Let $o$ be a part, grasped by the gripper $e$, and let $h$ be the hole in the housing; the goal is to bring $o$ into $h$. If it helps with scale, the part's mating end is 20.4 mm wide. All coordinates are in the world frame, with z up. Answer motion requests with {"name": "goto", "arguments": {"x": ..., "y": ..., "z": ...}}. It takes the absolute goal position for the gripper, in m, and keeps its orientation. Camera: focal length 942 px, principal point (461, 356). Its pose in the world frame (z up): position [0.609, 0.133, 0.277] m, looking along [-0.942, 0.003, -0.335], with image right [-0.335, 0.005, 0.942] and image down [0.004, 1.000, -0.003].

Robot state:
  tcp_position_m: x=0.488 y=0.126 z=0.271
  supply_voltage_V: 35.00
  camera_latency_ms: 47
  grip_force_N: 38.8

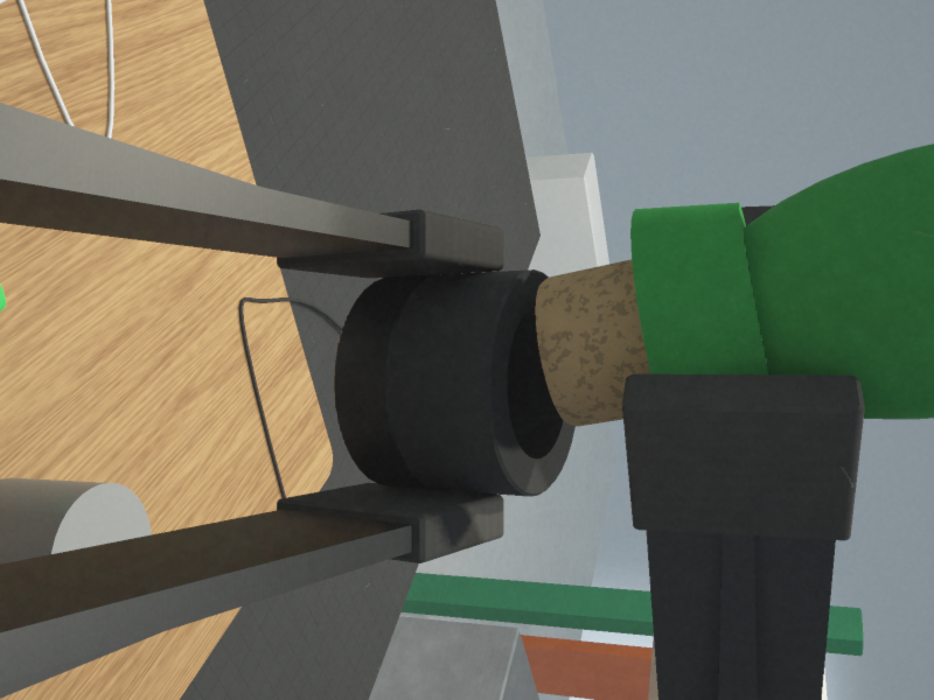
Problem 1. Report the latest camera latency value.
47 ms

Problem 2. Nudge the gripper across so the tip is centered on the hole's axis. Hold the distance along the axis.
{"name": "goto", "arguments": {"x": 0.485, "y": 0.130, "z": 0.272}}

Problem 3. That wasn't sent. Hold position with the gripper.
{"name": "goto", "arguments": {"x": 0.488, "y": 0.126, "z": 0.271}}
